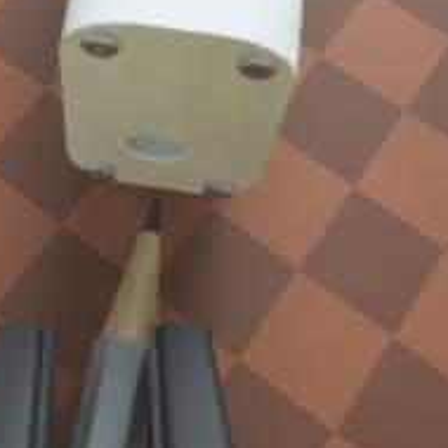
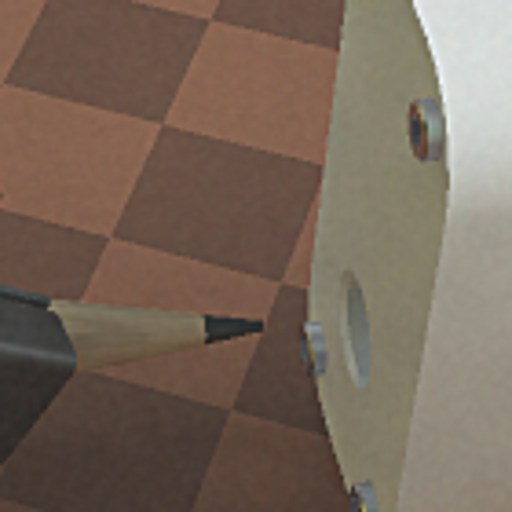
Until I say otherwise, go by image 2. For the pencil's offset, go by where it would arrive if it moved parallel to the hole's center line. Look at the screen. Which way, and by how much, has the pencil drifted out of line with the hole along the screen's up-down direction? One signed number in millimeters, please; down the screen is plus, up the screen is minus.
-1 mm

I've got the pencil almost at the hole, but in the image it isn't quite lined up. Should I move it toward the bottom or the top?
bottom

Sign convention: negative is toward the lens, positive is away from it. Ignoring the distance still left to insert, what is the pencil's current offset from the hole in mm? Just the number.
-3

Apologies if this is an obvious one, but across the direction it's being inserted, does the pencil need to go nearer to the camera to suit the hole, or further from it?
further

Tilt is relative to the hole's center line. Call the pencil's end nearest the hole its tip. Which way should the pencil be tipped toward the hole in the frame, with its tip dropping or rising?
rising
